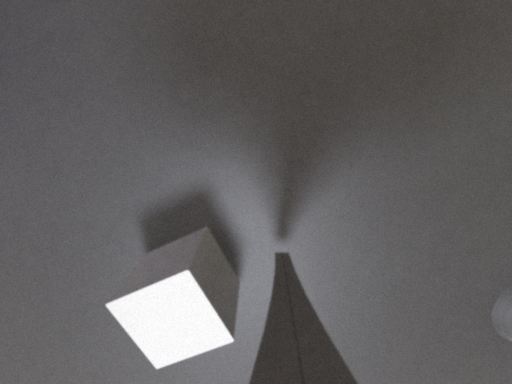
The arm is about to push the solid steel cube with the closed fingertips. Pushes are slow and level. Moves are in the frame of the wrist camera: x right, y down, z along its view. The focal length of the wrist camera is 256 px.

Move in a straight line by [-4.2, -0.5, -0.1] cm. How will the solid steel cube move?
It slides, and turns counterclockwise by about 25° (seen from above).

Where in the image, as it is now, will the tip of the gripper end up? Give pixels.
[189, 257]

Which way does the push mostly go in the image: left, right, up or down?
left

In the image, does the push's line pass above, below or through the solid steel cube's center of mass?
Above it
